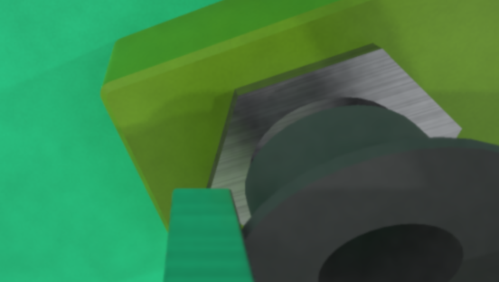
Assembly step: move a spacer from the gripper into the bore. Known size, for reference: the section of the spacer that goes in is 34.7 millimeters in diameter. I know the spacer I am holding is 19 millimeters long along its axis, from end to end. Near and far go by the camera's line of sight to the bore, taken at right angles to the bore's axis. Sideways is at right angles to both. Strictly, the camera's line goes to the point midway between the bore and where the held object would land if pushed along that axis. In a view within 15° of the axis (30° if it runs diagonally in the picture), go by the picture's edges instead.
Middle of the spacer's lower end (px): [334, 180]
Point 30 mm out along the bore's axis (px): [404, 279]
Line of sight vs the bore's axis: 43.9 degrees
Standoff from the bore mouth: 14 mm
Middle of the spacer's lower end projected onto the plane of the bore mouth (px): [307, 140]
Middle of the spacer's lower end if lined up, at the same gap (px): [356, 209]
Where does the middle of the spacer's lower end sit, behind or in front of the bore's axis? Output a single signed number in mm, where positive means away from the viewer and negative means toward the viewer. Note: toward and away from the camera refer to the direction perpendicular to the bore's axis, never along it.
-10
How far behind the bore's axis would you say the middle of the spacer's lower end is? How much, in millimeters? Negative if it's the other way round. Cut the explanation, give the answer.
-10
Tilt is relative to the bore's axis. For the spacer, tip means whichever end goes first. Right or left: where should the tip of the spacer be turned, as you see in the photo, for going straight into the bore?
left
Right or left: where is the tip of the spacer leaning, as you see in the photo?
right
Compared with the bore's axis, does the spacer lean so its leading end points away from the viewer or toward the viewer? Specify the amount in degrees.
Toward, 2.8 degrees
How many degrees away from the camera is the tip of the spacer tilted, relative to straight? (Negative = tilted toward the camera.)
-2.8°
